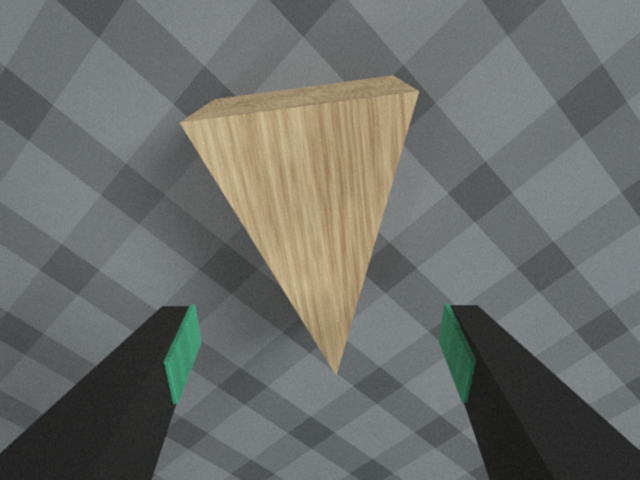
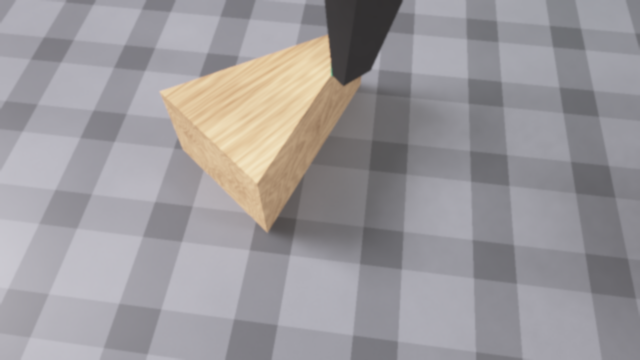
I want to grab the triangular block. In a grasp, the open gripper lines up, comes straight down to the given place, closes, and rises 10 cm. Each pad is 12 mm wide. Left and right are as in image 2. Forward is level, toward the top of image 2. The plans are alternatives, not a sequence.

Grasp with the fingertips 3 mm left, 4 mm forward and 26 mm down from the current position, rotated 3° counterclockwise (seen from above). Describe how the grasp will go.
The fingers miss it, and close on air.

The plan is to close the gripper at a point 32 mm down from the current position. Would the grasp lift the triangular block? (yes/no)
yes

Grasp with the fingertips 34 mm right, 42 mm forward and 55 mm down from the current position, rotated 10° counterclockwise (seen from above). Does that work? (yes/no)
no
